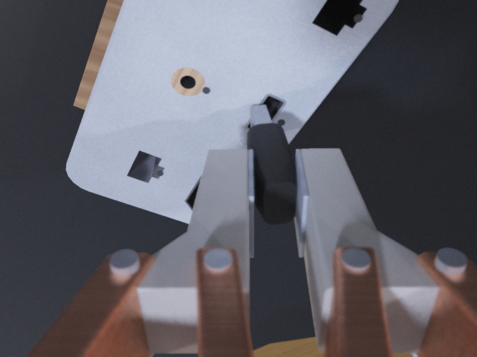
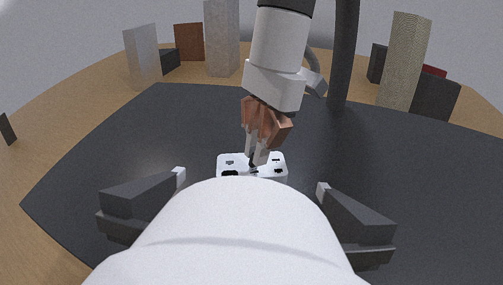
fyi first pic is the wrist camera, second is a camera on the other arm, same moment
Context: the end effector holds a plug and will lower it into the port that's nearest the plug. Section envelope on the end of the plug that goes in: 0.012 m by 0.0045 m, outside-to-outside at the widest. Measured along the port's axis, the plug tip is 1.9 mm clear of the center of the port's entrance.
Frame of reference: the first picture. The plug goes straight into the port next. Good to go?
Not yet. Tilt the plug's tail end 8 deg left and 5 deg to the far side, pivoting on its tip. Roll it 28 deg clockwise, as seen from its tail end. Move the plug 2 mm right and 1 mm to the near side. Then slide it straight in.
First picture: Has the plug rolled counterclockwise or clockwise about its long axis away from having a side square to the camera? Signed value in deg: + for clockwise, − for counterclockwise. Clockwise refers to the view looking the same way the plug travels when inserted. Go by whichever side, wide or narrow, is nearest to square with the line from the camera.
13
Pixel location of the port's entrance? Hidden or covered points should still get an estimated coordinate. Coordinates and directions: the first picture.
(265, 115)
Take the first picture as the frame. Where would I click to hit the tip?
(258, 123)
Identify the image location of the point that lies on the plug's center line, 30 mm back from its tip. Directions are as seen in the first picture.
(277, 194)
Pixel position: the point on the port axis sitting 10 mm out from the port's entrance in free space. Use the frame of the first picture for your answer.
(266, 138)
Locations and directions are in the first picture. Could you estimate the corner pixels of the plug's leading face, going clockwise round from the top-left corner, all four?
(250, 105), (266, 104), (265, 140), (250, 141)
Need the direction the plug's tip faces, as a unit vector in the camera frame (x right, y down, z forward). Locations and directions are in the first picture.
[-0.12, -0.63, 0.76]
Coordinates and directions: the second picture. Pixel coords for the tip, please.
(252, 170)
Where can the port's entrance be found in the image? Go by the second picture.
(254, 171)
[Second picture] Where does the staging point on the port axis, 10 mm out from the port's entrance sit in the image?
(254, 166)
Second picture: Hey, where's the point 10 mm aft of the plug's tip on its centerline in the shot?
(253, 165)
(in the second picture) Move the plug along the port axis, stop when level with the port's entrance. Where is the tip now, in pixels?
(252, 171)
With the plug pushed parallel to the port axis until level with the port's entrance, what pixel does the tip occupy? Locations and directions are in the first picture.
(258, 119)
